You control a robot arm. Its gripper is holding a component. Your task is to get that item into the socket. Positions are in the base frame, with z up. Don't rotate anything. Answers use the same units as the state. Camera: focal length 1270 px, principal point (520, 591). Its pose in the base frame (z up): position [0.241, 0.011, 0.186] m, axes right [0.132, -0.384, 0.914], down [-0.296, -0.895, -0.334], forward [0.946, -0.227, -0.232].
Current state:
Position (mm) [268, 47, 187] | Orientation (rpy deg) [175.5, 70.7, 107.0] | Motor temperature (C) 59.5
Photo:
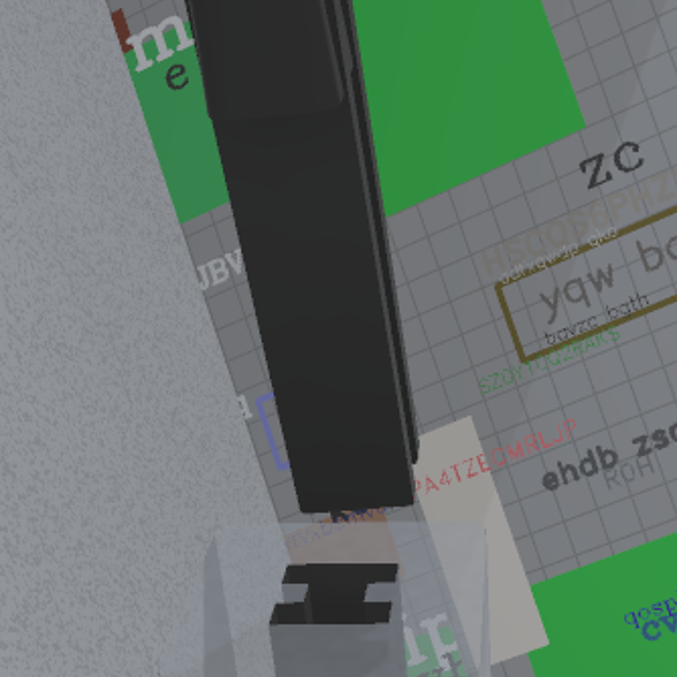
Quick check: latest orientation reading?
[175.5, 70.7, 107.0]
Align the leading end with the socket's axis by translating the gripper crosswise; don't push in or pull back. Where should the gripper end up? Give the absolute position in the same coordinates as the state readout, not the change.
[269, 48, 186]
